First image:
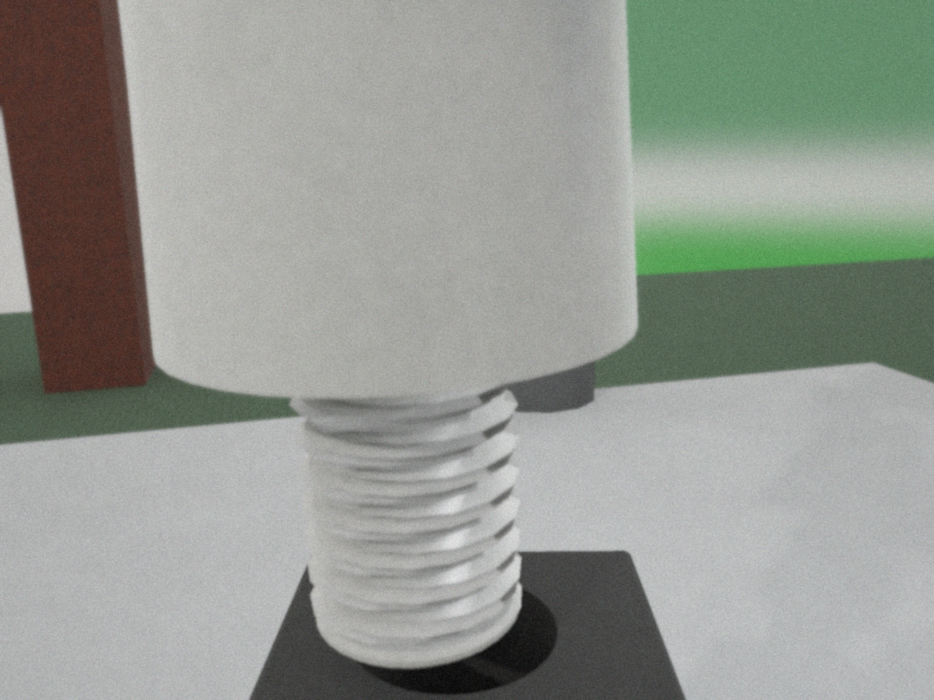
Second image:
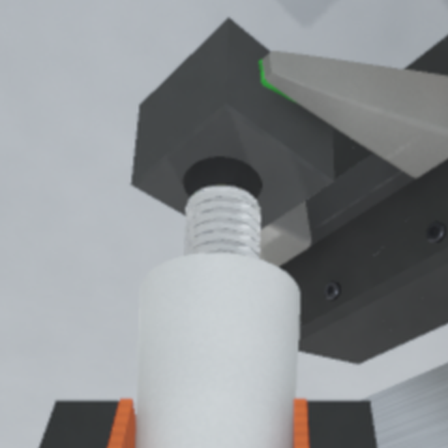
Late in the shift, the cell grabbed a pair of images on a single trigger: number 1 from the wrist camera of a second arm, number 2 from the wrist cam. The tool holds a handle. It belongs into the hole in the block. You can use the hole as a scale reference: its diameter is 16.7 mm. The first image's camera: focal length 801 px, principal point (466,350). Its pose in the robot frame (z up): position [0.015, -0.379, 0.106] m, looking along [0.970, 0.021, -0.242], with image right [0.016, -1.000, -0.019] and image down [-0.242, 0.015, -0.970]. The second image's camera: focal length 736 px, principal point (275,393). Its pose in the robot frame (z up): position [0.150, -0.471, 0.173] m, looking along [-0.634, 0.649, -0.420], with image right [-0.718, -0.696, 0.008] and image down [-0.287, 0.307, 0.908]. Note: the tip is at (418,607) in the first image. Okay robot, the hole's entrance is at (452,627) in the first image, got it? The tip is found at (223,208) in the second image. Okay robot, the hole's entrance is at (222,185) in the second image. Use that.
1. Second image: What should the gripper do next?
Tilt the handle's rear end 2.1 degrees toward the camera, pivoting on its tip. Move the handle 3.4 mm toward the camera. Then push it straight in.
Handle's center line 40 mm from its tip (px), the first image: (382,50)
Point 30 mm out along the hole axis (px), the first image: (444,251)
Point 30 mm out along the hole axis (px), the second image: (217,307)
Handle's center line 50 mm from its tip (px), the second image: (216,429)
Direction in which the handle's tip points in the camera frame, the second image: [0.00, -0.92, 0.40]
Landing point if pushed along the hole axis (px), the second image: (223,196)
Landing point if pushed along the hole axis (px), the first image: (420,645)
